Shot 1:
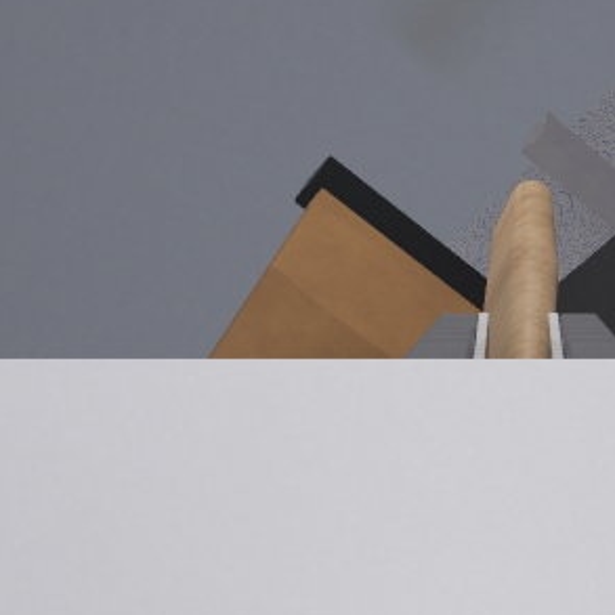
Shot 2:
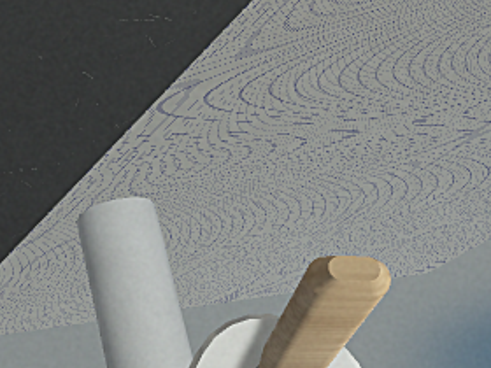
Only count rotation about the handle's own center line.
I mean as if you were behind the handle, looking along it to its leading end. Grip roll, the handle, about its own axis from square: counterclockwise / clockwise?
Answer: Clockwise
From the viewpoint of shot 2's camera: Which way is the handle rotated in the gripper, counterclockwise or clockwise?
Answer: Counterclockwise
